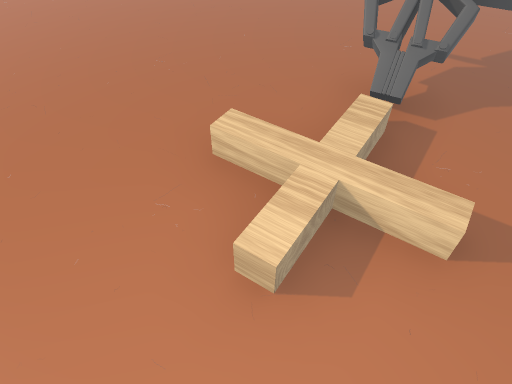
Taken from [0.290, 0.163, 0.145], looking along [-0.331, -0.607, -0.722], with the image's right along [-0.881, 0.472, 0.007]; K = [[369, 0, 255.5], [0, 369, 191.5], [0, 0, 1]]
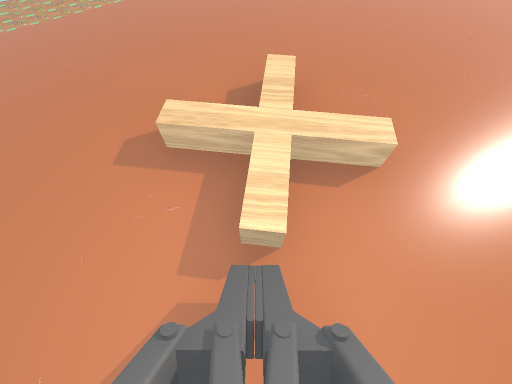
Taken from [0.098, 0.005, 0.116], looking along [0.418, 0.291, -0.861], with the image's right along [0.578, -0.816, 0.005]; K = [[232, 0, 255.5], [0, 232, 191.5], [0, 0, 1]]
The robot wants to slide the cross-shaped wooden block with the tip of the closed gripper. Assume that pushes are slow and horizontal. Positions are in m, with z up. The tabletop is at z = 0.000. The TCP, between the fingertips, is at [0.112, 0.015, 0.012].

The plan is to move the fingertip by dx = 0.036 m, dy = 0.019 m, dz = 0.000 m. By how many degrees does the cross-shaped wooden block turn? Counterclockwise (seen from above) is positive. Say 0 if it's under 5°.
0

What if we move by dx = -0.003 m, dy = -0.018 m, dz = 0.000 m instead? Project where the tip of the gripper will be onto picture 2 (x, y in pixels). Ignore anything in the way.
[287, 313]
